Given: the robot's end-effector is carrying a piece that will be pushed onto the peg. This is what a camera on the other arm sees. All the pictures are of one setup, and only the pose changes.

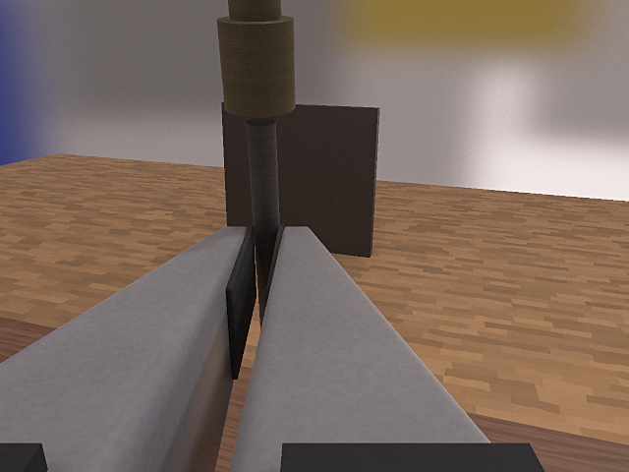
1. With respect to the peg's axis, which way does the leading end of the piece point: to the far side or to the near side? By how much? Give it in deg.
0°
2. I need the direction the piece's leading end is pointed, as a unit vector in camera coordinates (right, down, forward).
[0.00, 0.87, 0.50]

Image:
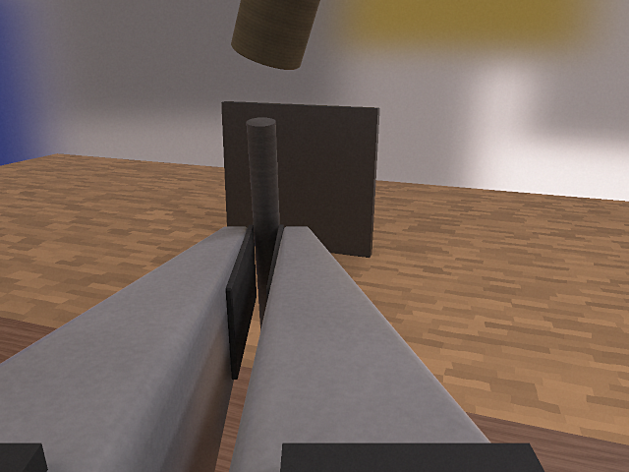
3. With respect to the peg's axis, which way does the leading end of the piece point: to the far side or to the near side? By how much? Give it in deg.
Far side, 5°
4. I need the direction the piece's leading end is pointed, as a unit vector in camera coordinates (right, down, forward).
[-0.31, 0.80, 0.52]

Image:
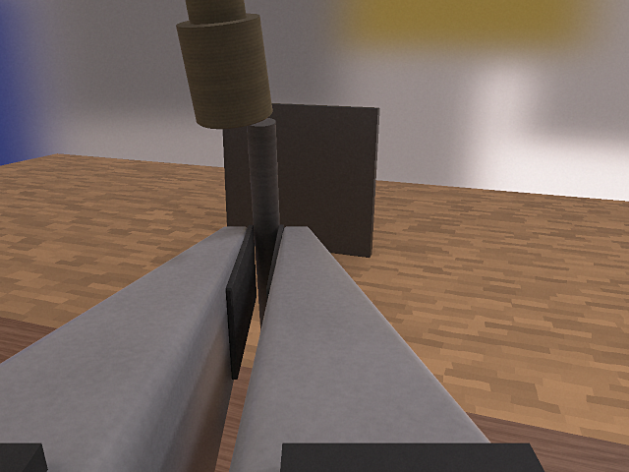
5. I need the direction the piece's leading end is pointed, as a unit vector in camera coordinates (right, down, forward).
[0.09, 0.86, 0.50]

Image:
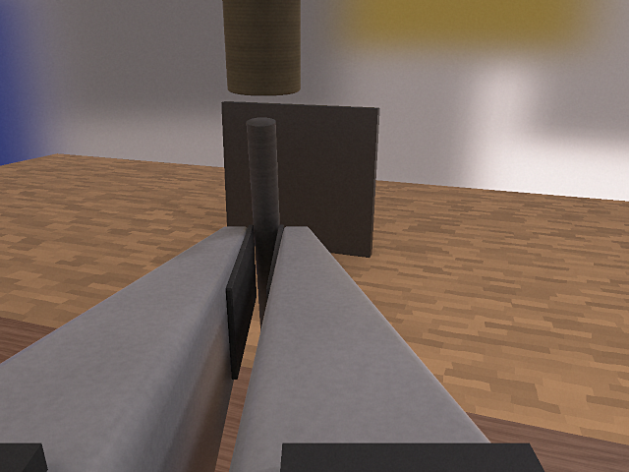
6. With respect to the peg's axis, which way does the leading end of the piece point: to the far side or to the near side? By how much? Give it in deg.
Near side, 6°
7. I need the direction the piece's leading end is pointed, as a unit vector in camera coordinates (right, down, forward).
[-0.01, 0.91, 0.41]

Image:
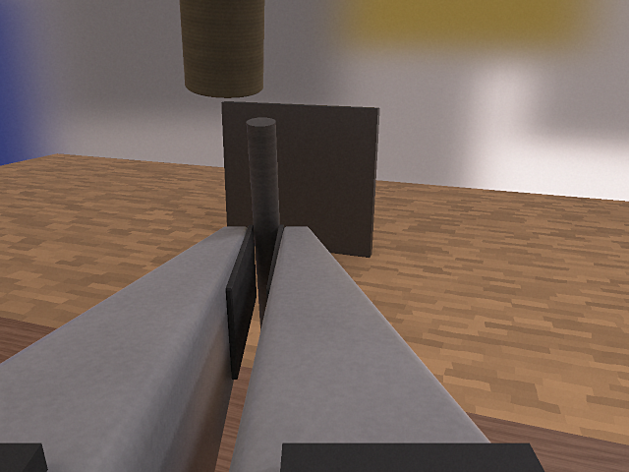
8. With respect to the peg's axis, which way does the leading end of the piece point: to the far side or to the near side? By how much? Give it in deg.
Far side, 2°
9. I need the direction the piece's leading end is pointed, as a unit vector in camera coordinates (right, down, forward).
[-0.07, 0.85, 0.52]

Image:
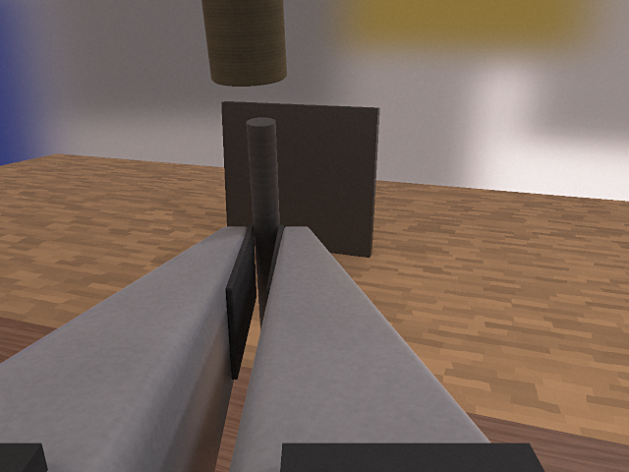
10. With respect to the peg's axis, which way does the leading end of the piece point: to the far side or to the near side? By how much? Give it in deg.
Near side, 1°
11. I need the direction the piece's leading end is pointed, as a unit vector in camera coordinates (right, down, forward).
[0.03, 0.87, 0.49]
